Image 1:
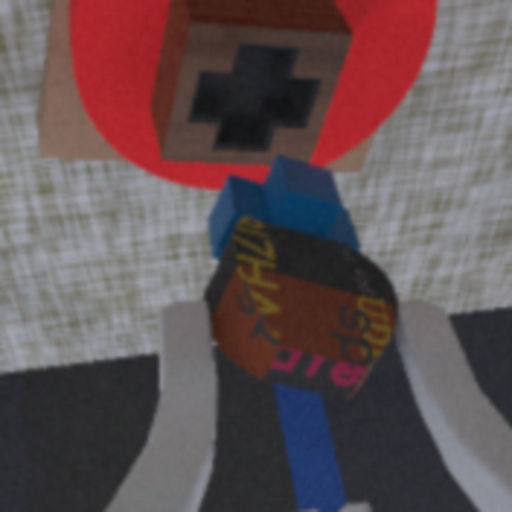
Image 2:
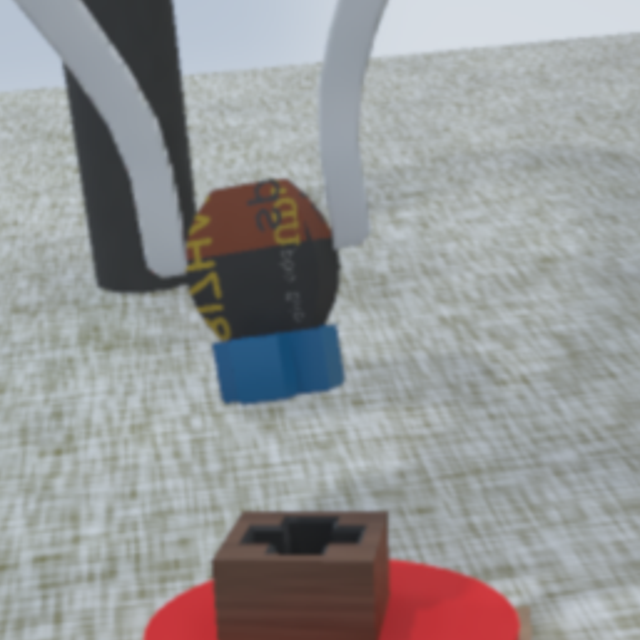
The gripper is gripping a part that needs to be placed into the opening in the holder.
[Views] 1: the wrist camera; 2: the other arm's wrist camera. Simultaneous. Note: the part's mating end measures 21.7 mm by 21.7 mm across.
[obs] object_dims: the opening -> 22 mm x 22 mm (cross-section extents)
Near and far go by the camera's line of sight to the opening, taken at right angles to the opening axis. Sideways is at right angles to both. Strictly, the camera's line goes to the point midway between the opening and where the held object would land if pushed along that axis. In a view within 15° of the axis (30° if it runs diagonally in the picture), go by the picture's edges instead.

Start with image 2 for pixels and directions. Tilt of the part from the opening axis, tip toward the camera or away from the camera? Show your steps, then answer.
If it were straight, the part would be seen about 78° from end-on
It's seen about 85° from end-on
Its rear end leans 85 - 78 = 7° away from the camera, so its tip points toward the camera
Answer: toward
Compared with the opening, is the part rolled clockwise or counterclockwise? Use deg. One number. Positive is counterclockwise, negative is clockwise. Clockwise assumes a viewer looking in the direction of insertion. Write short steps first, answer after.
Across its tip, its midline runs from (234, 400) to (335, 388)
Matched to the opening, that would run from (231, 402) to (338, 386)
So it's rolled about 10° clockwise
Answer: -10
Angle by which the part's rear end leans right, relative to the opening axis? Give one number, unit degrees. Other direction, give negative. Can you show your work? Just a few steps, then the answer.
Tip at (284, 394)
30 mm back along its center line: (257, 231)
If it were straight, that would be at (275, 230)
The difference has a component of 18.0 px left
At about 5.55 px/mm, that's 18.0 / 5.55 = 3.2 mm
Its rear end leans asin(3.2 / 30) = 6° that way, so its tip points right
Answer: -6
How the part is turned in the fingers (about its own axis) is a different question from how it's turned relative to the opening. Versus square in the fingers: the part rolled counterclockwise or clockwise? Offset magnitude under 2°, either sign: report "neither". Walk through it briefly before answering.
Across its tip, its midline runs from (234, 400) to (335, 388)
Square in the fingers, that would run from (230, 403) to (338, 386)
So it's rolled about 18° clockwise
Answer: clockwise
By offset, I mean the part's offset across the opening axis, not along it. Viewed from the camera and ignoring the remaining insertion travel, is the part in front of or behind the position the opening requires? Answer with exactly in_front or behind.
in_front
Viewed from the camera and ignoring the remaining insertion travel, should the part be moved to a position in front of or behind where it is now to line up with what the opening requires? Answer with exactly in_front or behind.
behind
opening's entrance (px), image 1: (254, 100)
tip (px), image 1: (276, 211)
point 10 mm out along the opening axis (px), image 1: (266, 131)
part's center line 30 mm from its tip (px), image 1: (305, 332)
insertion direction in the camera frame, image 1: [-0.13, -0.67, 0.73]
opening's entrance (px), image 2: (303, 534)
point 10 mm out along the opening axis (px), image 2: (301, 486)
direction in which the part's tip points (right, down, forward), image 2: [0.15, 0.96, 0.24]
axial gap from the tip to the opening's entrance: 28.8 mm
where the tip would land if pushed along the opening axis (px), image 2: (292, 539)
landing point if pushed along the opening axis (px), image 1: (241, 112)
